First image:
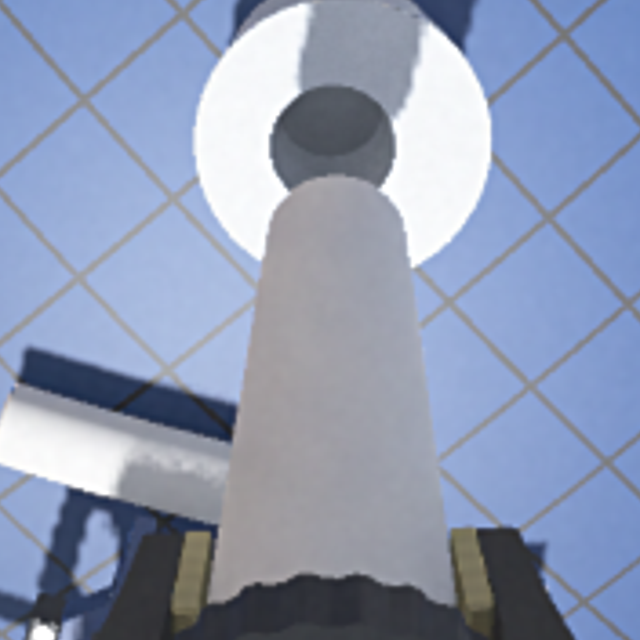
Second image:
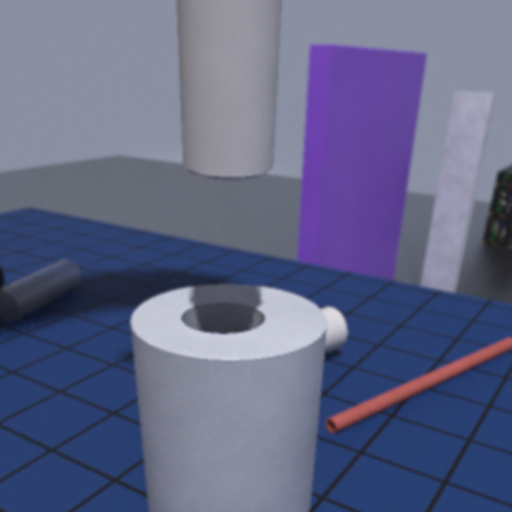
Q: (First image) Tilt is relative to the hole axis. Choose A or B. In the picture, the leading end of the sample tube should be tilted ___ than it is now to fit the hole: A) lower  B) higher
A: A

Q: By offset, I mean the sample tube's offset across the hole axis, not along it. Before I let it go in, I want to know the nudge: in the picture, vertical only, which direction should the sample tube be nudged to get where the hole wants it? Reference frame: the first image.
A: Up
